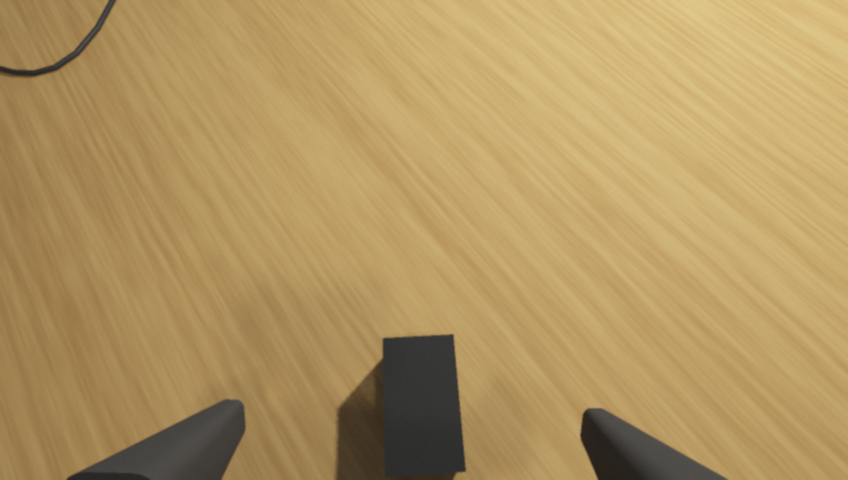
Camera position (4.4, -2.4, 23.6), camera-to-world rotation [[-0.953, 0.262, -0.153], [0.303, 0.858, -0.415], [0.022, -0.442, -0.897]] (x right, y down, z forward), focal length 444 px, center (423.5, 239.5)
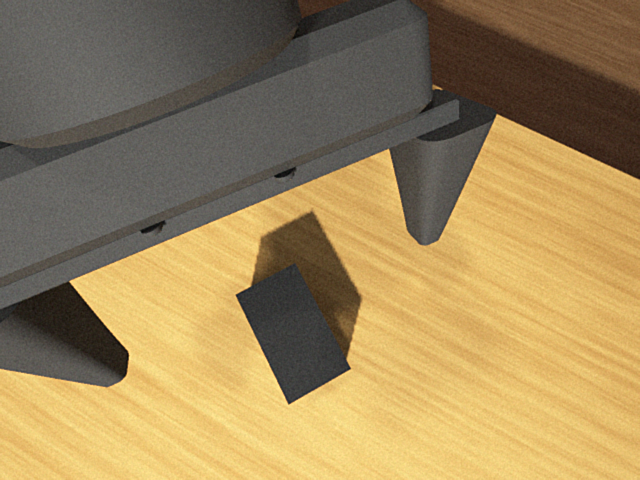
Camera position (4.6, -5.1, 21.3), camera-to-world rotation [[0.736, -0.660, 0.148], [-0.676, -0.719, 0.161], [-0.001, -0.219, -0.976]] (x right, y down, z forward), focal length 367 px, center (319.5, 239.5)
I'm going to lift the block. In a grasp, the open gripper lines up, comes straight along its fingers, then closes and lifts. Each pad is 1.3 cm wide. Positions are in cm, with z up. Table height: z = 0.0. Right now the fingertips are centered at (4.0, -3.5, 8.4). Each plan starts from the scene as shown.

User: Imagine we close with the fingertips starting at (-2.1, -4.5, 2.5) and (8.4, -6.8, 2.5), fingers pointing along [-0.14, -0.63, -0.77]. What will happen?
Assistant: It's held firmly, and lifts cleanly.

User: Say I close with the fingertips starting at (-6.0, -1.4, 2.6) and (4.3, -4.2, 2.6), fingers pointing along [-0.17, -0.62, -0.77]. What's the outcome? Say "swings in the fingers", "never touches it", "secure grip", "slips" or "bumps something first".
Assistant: bumps something first

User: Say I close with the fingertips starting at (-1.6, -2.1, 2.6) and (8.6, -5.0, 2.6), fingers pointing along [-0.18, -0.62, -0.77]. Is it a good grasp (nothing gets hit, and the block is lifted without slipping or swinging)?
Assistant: Yes.

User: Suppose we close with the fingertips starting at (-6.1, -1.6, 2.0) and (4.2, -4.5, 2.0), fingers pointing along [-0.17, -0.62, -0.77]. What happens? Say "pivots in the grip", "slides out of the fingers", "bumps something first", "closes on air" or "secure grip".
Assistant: bumps something first

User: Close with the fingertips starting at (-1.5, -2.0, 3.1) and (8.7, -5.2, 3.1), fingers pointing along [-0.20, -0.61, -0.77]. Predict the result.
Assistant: It's held firmly, and lifts cleanly.

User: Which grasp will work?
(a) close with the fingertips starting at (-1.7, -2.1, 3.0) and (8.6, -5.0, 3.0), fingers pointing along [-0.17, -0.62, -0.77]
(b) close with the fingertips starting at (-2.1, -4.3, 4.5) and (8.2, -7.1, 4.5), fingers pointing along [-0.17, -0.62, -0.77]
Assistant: (a)

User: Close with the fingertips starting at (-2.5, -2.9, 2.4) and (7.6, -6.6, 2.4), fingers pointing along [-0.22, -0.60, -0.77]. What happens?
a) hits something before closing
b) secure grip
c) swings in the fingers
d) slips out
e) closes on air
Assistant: b

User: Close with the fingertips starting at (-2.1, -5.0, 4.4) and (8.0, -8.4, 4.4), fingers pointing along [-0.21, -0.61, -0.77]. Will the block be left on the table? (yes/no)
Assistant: yes

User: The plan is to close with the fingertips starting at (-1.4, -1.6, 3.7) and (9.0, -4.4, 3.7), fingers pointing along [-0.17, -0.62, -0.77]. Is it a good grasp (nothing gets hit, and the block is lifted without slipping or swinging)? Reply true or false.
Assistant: false

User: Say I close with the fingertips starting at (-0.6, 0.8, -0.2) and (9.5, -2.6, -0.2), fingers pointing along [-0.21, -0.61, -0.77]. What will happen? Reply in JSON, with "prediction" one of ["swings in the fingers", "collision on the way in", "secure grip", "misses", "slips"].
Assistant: {"prediction": "collision on the way in"}

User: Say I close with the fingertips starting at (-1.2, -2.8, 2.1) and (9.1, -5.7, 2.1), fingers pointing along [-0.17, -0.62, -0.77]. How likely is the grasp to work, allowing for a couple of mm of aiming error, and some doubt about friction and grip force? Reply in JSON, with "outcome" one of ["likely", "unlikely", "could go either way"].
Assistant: {"outcome": "likely"}
